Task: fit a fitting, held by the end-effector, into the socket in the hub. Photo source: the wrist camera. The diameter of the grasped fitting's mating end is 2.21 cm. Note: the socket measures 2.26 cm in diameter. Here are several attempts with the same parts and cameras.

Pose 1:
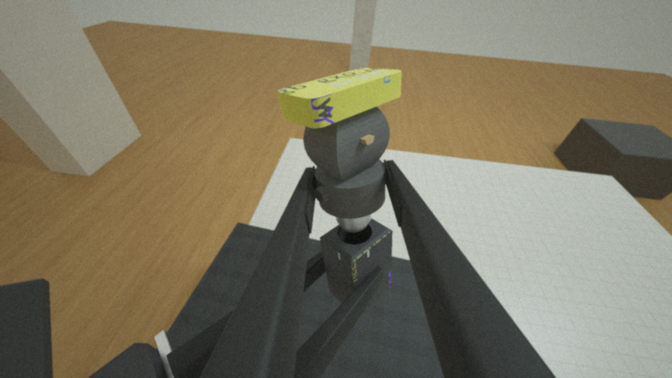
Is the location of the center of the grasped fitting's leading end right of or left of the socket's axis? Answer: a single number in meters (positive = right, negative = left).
0.0000
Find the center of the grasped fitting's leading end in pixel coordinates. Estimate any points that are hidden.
(353, 223)

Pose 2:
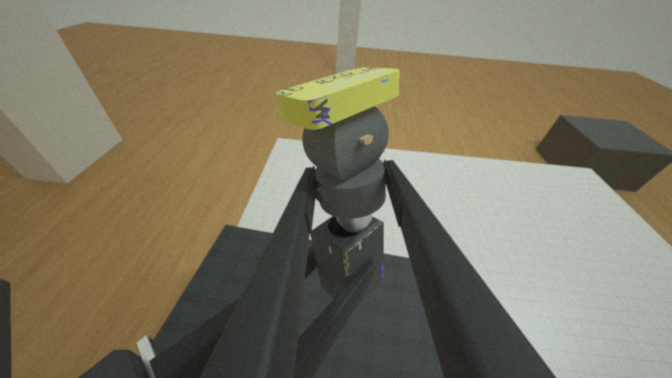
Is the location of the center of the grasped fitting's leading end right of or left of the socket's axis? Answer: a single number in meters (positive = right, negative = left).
0.0062
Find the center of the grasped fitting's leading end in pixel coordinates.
(355, 223)

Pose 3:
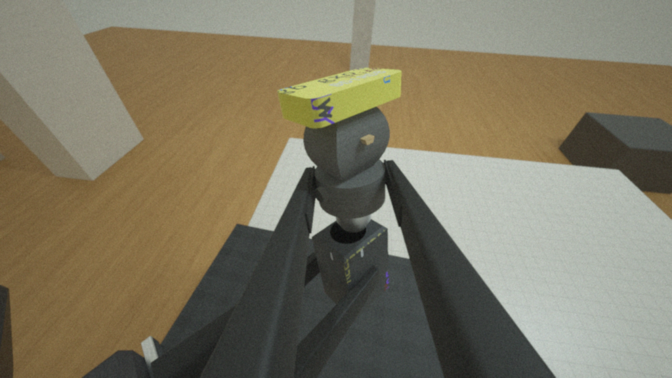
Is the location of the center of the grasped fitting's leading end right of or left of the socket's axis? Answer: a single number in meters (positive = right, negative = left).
0.0042
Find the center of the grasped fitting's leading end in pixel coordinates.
(353, 223)

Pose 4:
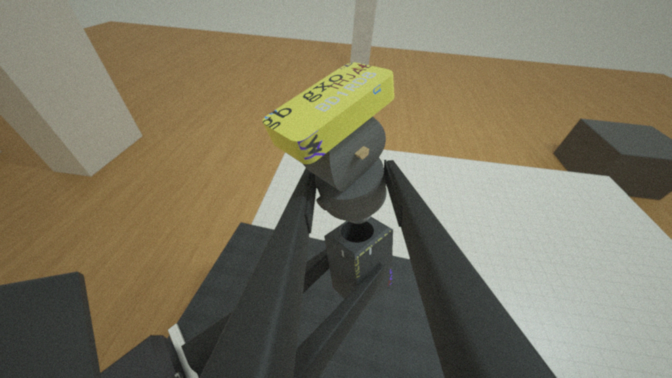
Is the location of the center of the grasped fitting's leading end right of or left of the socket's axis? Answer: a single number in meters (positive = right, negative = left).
0.0019
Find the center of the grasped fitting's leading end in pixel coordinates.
(358, 213)

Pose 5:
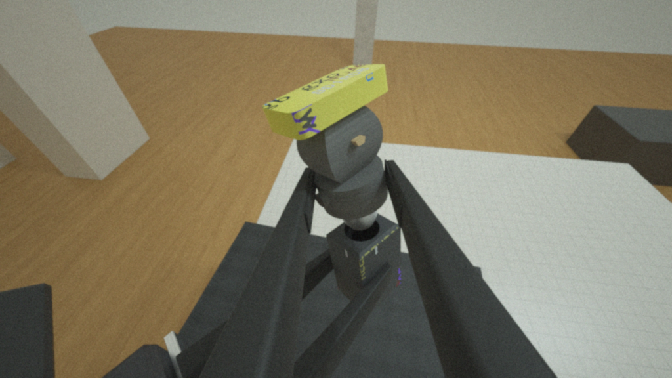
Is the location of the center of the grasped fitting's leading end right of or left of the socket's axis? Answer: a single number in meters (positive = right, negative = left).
0.0003
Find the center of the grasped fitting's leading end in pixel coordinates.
(361, 220)

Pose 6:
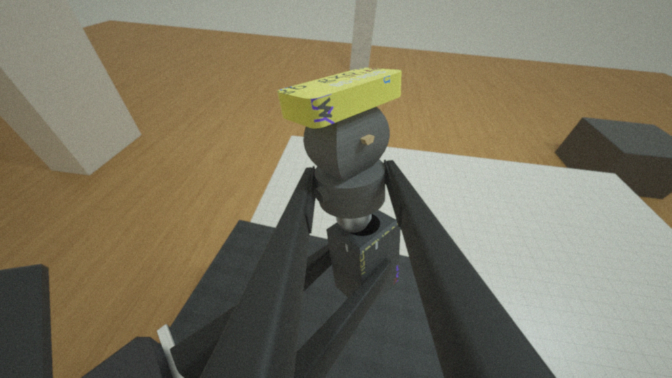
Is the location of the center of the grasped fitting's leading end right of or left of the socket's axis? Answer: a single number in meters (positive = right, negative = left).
-0.0052
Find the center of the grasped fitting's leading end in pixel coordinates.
(353, 223)

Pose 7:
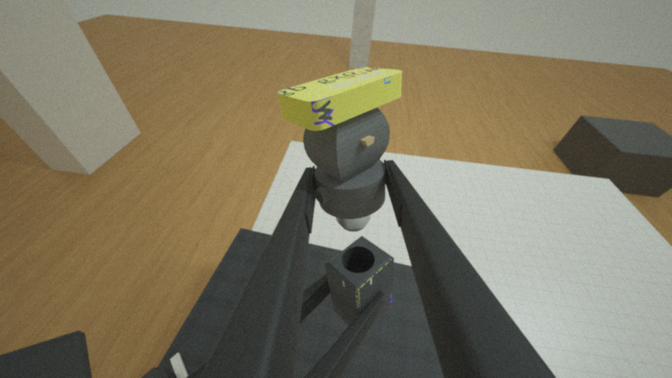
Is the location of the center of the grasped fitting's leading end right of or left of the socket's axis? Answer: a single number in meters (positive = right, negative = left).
-0.0008
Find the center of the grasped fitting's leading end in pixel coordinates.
(353, 222)
